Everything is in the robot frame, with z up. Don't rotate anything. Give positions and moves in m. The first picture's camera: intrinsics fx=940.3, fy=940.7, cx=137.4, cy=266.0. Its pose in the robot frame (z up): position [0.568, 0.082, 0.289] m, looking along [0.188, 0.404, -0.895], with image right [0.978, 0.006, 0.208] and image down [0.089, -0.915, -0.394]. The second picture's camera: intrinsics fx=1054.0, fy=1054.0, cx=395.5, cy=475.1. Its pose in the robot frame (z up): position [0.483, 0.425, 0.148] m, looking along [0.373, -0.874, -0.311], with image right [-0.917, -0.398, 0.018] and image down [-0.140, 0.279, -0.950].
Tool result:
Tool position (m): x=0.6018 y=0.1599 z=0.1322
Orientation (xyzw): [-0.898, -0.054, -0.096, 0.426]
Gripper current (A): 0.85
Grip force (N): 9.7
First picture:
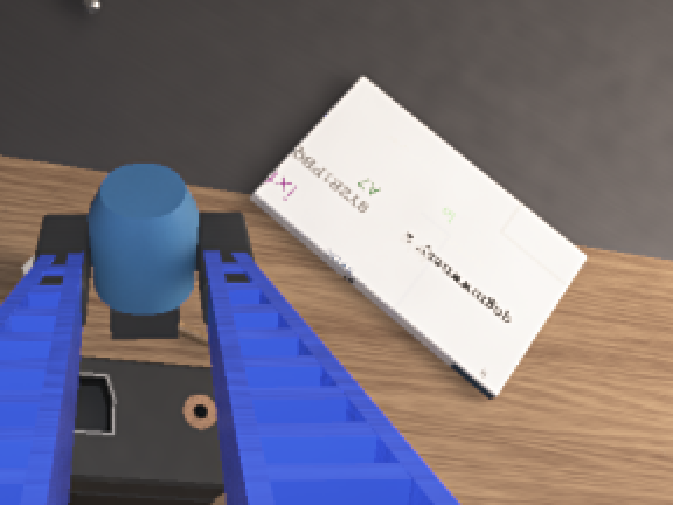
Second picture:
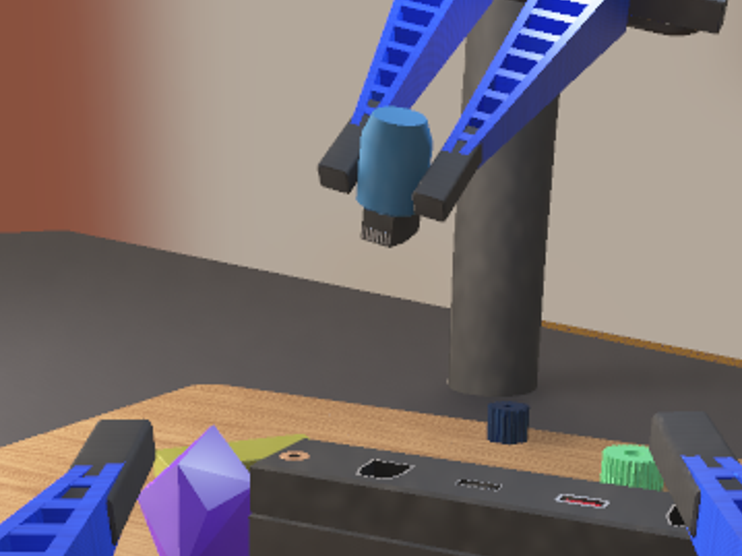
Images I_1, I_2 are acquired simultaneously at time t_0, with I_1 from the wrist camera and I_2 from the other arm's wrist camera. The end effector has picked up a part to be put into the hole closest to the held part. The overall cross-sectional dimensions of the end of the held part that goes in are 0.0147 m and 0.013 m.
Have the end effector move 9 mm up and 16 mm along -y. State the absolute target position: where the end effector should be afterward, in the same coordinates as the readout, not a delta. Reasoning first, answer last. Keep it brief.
Now at x=0.6018 y=0.1599 z=0.1322
Move by x=0.0000 y=-0.0160 z=0.0090
x: 0.6018 + 0.0000 = 0.6018
y: 0.1599 - 0.0160 = 0.1439
z: 0.1322 + 0.0090 = 0.1412
=> x=0.6018 y=0.1439 z=0.1412

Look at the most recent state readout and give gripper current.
0.85 A

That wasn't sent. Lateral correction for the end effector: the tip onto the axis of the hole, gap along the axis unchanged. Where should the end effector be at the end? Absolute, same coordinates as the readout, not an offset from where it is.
x=0.6018 y=0.1599 z=0.1322
